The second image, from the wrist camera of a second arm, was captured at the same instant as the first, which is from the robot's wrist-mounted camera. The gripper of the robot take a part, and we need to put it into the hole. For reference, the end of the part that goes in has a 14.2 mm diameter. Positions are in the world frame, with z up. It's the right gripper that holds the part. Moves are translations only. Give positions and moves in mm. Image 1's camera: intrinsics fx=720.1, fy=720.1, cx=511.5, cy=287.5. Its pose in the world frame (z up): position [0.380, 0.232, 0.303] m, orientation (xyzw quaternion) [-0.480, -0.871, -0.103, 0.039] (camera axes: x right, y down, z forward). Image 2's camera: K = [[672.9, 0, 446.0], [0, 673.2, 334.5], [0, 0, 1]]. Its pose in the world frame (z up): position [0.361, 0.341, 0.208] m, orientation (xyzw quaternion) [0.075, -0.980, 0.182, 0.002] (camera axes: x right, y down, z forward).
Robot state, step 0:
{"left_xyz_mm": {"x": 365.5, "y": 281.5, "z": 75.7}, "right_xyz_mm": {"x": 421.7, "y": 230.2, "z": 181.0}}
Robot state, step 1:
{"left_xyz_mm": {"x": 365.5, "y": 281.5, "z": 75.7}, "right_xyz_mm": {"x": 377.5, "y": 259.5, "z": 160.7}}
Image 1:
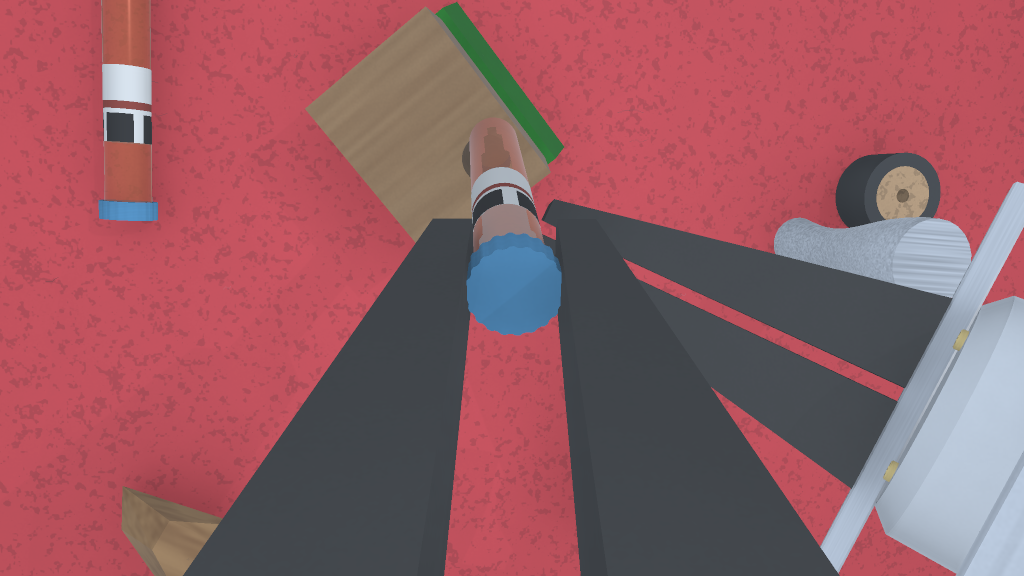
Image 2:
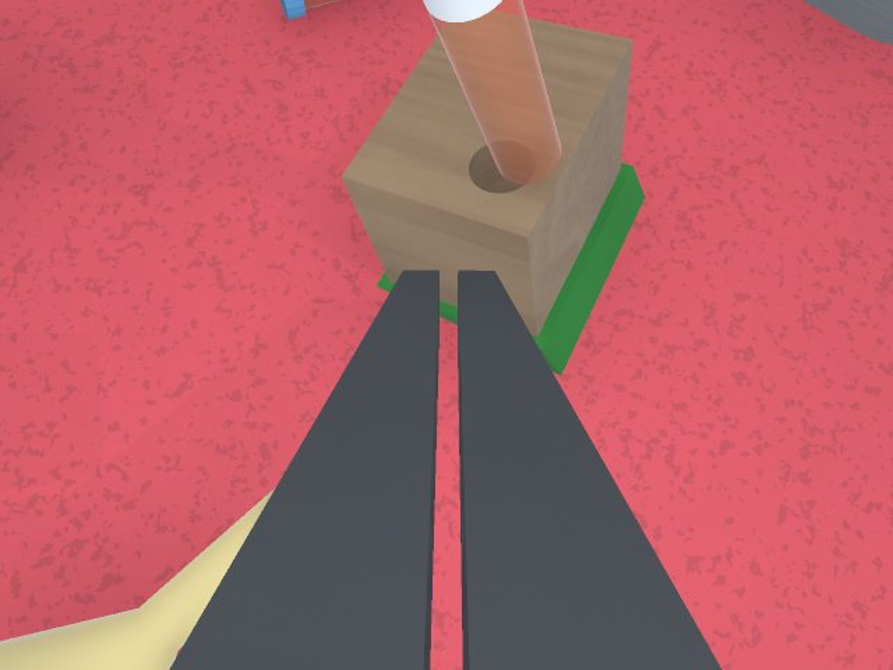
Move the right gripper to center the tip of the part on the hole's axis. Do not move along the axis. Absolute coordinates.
{"x": 383.3, "y": 260.9, "z": 159.6}
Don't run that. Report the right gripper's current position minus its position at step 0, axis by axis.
{"x": -44.2, "y": 29.3, "z": -20.3}
